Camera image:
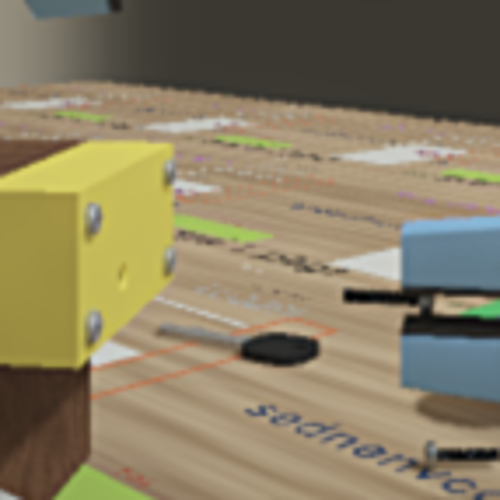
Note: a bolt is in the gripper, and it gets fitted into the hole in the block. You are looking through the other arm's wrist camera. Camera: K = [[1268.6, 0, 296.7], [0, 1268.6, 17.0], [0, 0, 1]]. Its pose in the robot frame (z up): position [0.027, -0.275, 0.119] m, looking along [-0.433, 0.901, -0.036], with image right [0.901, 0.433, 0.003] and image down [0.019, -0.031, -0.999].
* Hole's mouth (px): (123, 277)
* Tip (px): (343, 295)
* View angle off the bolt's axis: 81°
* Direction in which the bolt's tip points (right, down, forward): [-0.98, -0.01, 0.19]
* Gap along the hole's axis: 42.3 mm
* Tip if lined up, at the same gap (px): (347, 286)
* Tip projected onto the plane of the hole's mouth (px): (112, 285)

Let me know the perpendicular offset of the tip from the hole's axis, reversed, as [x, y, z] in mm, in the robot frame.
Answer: [-2.0, 6.6, -0.2]

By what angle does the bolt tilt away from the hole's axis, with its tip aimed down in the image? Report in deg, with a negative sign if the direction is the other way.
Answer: -1

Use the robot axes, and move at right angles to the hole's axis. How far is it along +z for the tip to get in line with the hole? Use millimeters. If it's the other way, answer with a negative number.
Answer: -0.2

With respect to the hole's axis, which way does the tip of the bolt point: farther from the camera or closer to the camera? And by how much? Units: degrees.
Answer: Can't tell exactly from this view: somewhere between 25° closer and 9° farther. I'd look again from closer, or from another side.

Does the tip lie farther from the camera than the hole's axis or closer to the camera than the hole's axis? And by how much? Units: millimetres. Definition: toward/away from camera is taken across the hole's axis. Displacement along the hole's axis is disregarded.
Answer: Can't tell exactly from this view: somewhere between 13.0 mm closer and 3.0 mm closer. A closer look or another angle would help.
